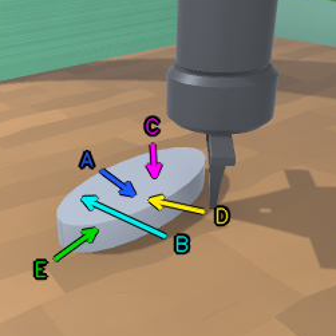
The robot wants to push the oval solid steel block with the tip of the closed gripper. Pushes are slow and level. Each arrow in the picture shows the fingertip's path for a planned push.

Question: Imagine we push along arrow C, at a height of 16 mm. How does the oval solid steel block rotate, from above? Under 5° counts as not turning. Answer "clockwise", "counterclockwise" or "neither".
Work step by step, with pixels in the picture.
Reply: The push goes from [152, 145] to [154, 175].
In the picture, it goes mostly down.
The center of mass is at [137, 193]. Projected to the push's height, it's at [137, 187].
The push's line passes right of the center of mass.
Pushing down, right of the center of mass, turns it clockwise.
Answer: clockwise
